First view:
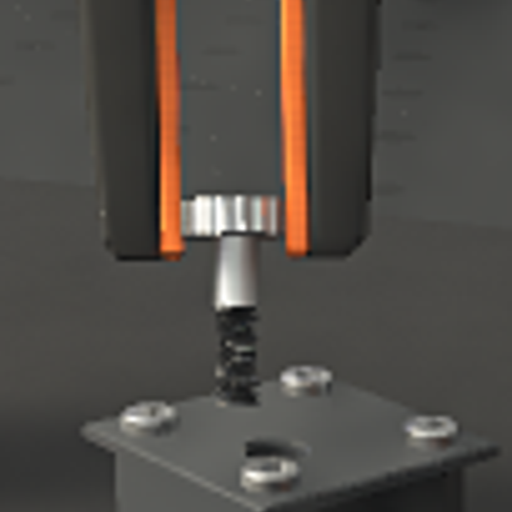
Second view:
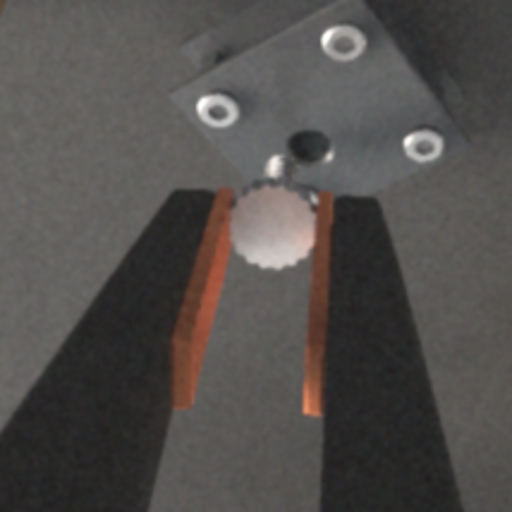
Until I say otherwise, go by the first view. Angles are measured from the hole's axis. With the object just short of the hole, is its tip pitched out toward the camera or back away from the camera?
Out toward the camera
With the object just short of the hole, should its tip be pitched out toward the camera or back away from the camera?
Back away from the camera
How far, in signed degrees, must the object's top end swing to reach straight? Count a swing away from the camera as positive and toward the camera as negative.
-20°
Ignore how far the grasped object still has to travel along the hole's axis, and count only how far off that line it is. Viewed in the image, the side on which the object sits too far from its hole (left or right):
Left
